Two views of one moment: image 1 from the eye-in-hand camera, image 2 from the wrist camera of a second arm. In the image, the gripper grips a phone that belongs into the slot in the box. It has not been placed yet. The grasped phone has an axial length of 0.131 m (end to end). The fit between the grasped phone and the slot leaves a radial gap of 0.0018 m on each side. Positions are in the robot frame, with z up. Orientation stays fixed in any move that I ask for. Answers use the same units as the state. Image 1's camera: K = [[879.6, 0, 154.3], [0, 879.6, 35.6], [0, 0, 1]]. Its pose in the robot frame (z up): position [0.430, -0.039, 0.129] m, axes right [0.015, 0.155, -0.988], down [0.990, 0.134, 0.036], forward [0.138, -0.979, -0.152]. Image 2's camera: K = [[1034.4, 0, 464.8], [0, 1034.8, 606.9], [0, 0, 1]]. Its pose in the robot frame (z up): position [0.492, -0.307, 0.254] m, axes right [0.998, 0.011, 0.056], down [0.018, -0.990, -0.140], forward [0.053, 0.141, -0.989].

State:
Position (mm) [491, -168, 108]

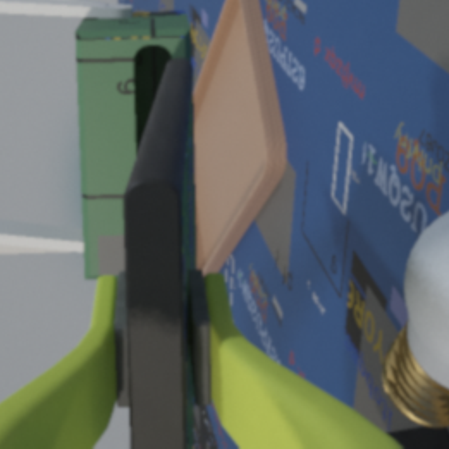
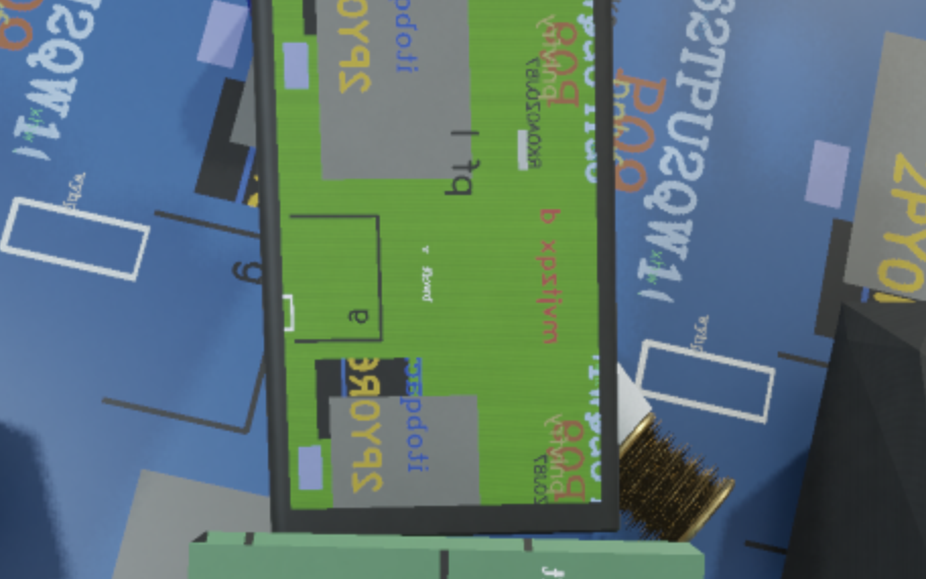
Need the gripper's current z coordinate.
108 mm

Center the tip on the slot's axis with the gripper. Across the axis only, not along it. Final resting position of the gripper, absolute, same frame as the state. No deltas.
[489, -169, 115]
